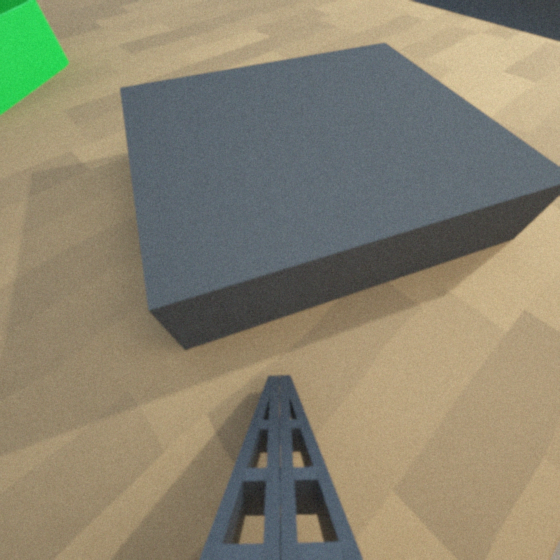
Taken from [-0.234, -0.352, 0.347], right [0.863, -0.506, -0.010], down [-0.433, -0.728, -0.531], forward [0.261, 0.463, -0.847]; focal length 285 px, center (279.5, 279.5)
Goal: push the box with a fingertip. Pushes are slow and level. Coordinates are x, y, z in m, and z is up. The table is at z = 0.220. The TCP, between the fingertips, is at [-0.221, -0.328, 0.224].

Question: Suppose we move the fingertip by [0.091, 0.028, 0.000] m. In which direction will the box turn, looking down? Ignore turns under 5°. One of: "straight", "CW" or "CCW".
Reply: CCW

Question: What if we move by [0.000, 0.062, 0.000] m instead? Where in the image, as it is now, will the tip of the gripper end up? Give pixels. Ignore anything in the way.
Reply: [219, 274]

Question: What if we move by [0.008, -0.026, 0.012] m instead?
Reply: [335, 426]

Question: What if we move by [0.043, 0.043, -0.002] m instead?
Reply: [307, 266]
